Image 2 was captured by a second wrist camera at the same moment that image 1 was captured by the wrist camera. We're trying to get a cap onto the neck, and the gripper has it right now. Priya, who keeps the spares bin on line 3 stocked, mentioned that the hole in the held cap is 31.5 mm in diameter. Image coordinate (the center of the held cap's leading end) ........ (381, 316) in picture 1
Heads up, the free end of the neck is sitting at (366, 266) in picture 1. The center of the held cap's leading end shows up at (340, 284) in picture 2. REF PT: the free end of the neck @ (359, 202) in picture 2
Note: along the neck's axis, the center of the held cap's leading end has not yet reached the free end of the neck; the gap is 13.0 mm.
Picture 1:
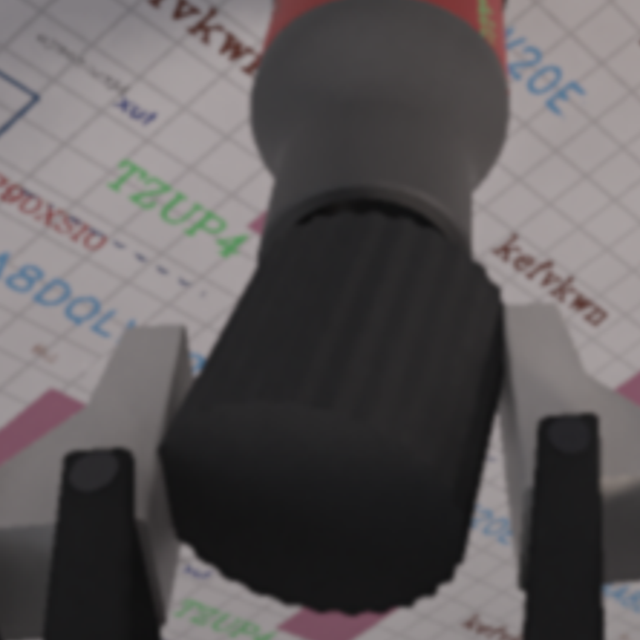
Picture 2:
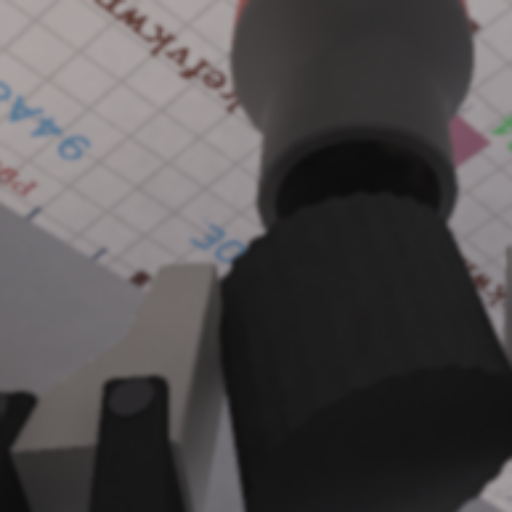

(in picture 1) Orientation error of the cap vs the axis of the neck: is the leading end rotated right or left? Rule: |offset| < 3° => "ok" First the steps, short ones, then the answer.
Leading end at (381, 316)
20 mm back along its center line: (334, 443)
If it were straight, that would be at (371, 447)
The difference has a component of 37.3 px left
At about 8.76 px/mm, that's 37.3 / 8.76 = 4.3 mm
Its back end leans asin(4.3 / 20) = 12° that way, so its leading end points right
So: Right

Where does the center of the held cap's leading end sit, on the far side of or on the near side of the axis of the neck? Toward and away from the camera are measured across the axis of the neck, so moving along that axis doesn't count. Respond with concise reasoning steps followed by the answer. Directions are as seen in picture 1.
Picture 1: leading end at (381, 316), neck at (366, 266)
Picture 2: leading end at (340, 284), neck at (359, 202)
Let g be the gap along the axis, d the offset away from picture 1's camera, and s the offset to the right in picture 1
s ≈ 2.8 mm
In picture 1 it looks 6.3 mm out along the axis: 0.7 g + 0.72 d - 0.01 s = 6.3
In picture 2 it looks 11.5 mm out along the axis: 0.69 g - 0.72 d - 0.05 s = 11.5
Solving: g = 12.9 mm, d = -3.8 mm
So: Near side
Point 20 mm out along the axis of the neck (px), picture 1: (354, 378)
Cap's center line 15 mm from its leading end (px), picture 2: (365, 369)
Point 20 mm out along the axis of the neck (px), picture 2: (362, 304)
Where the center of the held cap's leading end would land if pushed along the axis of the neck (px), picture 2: (340, 220)
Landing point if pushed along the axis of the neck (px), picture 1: (387, 247)

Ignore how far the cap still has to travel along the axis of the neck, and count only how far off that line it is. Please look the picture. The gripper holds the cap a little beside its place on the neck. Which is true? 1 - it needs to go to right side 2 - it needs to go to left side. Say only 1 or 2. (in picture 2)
1
